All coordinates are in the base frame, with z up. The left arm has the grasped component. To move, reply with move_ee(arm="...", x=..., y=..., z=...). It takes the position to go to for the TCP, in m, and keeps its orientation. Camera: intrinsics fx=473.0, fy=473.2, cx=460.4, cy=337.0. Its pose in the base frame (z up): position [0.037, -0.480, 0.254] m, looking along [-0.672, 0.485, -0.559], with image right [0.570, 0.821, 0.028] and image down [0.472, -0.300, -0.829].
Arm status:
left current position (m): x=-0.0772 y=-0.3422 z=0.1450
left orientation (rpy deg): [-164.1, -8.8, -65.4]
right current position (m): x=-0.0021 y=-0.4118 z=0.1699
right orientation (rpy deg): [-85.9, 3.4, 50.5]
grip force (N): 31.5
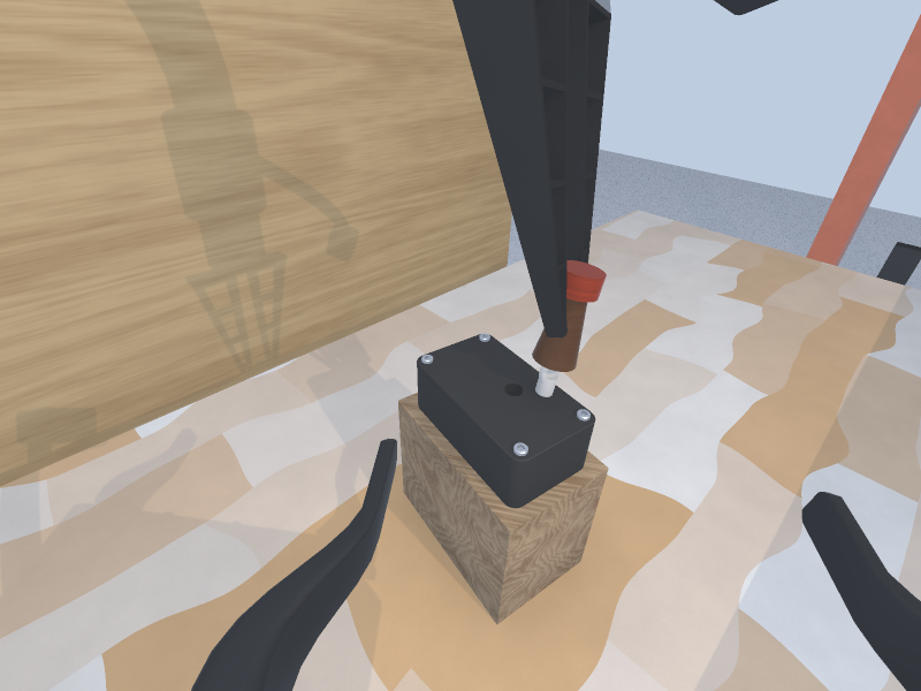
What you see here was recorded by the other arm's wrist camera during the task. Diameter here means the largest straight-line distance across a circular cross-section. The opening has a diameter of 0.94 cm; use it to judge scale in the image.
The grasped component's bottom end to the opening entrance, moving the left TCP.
move_ee(arm="left", x=-0.0873, y=-0.3518, z=0.1437)
